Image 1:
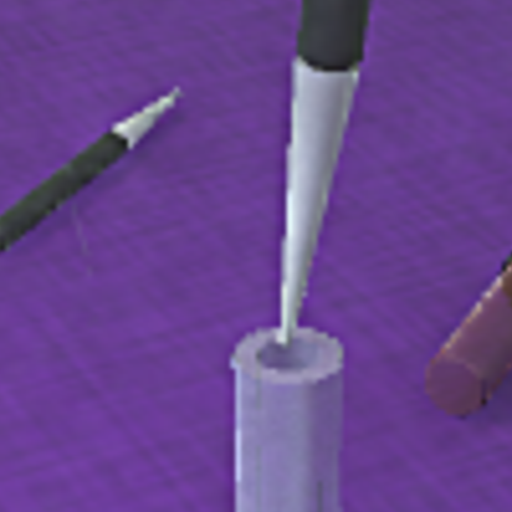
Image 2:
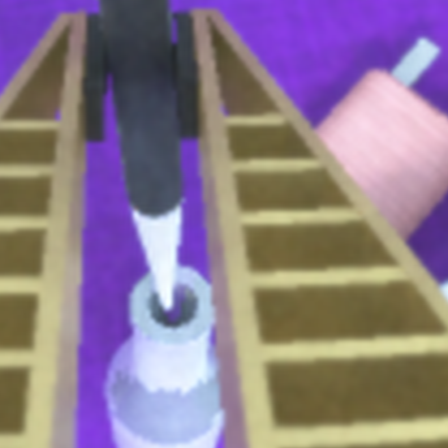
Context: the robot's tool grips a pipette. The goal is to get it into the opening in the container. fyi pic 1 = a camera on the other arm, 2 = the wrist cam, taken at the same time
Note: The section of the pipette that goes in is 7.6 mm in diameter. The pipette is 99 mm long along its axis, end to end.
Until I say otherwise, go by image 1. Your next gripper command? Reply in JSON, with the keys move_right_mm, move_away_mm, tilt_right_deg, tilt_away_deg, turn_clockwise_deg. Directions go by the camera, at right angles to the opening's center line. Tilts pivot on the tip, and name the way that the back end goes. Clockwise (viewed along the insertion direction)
{"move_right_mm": 0.4, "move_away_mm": -1.0, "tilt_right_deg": -8, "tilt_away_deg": -6, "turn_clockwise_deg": 0}
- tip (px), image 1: x=285, y=342
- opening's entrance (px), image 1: x=288, y=354
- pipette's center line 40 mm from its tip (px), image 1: x=332, y=29
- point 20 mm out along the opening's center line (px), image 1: x=288, y=211
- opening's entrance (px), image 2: x=173, y=304
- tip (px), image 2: x=166, y=303
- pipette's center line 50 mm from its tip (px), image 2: x=149, y=141
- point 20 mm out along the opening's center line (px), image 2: x=175, y=269
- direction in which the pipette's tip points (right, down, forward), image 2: [0.06, 0.62, 0.78]
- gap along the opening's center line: 1 mm
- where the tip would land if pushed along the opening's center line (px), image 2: x=166, y=305
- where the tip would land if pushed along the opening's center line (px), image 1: x=285, y=350

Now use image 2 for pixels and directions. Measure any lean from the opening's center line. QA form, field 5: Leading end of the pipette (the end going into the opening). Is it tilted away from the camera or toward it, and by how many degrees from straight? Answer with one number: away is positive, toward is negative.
-9°

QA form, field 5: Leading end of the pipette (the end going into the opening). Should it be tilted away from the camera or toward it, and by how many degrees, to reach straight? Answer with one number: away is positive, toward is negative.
9°

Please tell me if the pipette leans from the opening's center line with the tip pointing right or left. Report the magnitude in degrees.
right, 4 degrees

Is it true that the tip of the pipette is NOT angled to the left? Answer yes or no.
yes
